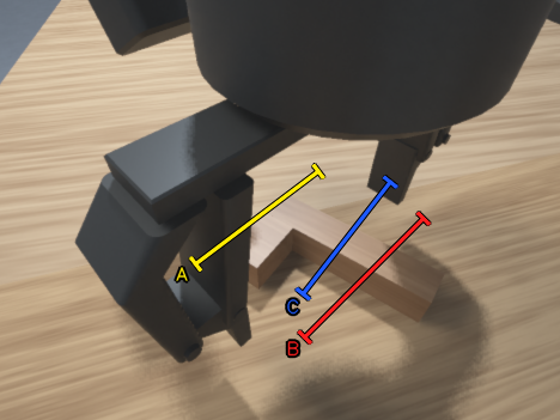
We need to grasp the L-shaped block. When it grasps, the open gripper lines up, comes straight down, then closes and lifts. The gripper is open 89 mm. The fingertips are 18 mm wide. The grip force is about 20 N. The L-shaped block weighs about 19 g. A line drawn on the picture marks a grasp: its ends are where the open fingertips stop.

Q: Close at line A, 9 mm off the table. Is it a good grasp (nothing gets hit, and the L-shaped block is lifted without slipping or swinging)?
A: No
